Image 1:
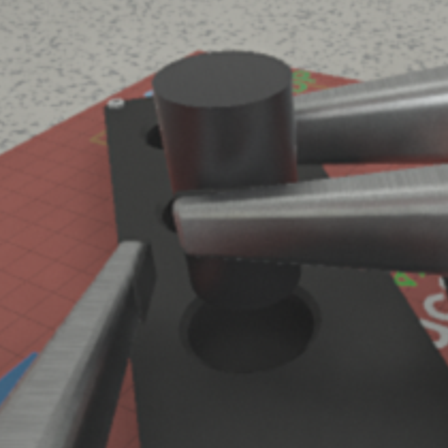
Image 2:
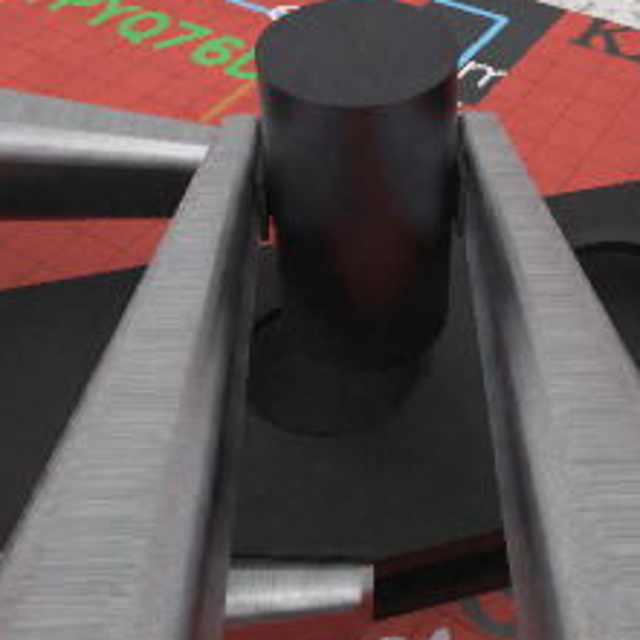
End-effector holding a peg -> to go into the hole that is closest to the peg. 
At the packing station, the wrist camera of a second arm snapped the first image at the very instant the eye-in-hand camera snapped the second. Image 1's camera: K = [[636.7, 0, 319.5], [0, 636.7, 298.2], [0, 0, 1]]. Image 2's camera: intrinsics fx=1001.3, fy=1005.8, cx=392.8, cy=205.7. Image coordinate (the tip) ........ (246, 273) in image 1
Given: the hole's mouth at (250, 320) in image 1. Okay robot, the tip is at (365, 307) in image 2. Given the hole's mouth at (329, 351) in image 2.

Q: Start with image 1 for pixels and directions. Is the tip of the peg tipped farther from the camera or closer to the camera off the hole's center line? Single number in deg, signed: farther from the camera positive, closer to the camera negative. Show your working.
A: If it were straight, the peg would be seen about 52° from end-on
It's seen about 51° from end-on
Its tail end leans 52 - 51 = 1° closer to the camera, so its tip points farther from the camera
Answer: 1
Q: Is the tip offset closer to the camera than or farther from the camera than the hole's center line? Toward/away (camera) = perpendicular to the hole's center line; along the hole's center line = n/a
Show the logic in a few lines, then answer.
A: Image 1: tip at (246, 273), hole at (250, 320)
Image 2: tip at (365, 307), hole at (329, 351)
Let g be the gap along the axis, d the offset away from image 1's camera, and s the offset to the right in image 1
s ≈ 0.5 mm
In image 1 it looks 12.3 mm out along the axis: 0.74 g + 0.67 d = 12.3
In image 2 it looks 6.6 mm across the axis (right is positive): 1.0 d + 0.06 s = 6.6
Solving: g = 10.7 mm, d = 6.6 mm
Answer: farther
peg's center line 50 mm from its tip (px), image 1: (224, 86)
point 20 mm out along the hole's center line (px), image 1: (242, 259)
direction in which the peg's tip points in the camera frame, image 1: [0.01, 0.75, 0.66]
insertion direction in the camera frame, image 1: [0.03, 0.76, 0.65]
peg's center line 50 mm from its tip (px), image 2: (357, 60)
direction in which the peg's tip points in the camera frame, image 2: [0.00, 0.76, 0.65]
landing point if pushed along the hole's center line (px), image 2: (365, 349)
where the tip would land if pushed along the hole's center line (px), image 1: (250, 303)
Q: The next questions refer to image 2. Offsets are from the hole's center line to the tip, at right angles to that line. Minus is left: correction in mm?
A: -6.6 mm
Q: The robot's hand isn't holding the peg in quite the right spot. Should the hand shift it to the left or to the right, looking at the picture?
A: It should shift it to the left.
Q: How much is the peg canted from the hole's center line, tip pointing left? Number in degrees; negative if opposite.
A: -1
